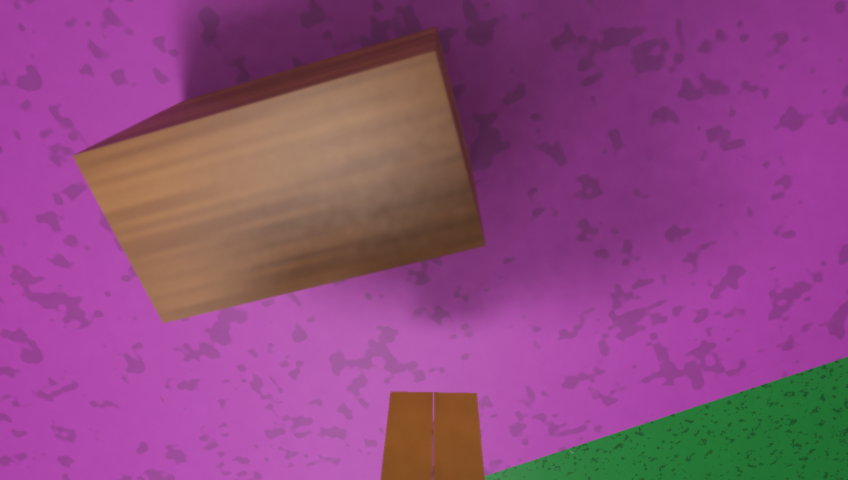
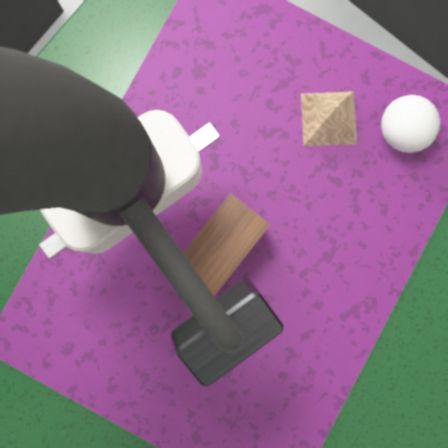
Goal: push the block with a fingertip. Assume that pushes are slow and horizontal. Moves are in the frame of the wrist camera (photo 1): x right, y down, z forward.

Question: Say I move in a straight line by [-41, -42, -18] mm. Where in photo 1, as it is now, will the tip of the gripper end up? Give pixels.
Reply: [233, 247]

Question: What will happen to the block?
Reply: It slides, and turns clockwise by about 25° (seen from above).
